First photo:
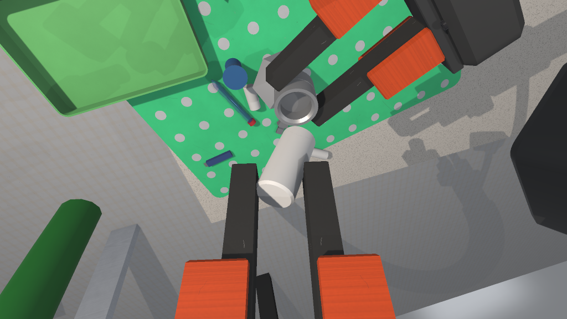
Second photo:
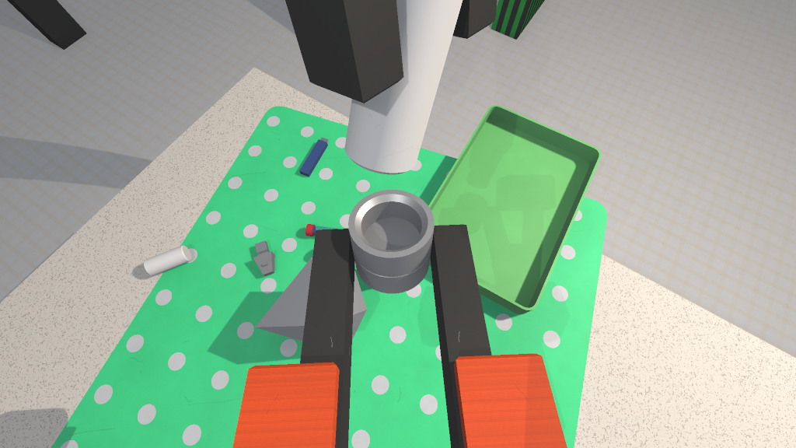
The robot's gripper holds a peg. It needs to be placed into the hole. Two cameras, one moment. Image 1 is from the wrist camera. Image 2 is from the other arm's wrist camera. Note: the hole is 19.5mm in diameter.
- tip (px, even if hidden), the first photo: (299, 138)
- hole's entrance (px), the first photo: (296, 108)
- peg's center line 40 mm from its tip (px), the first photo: (274, 194)
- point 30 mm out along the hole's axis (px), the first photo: (299, 140)
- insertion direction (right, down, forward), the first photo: [-0.03, -0.71, 0.70]
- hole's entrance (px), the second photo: (391, 221)
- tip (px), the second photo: (380, 157)
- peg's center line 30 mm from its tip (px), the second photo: (407, 33)
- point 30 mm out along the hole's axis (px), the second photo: (388, 147)
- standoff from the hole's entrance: 24.7 mm
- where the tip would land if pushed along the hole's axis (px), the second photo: (383, 216)
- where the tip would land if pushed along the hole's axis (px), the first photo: (296, 112)
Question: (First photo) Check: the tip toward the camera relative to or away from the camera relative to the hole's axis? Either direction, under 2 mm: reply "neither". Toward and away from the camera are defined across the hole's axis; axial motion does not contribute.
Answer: away
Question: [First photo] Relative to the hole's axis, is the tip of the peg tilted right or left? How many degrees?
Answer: right, 20 deg
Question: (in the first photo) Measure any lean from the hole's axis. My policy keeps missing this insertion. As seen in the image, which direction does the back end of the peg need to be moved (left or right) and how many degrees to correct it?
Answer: Right, 20 degrees
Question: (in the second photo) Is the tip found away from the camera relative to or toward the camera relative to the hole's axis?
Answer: away
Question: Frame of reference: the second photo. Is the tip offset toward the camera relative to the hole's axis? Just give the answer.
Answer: no
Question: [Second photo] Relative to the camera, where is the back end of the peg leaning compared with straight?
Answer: Away from the camera
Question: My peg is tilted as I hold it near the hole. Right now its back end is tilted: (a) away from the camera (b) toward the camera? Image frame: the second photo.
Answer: a
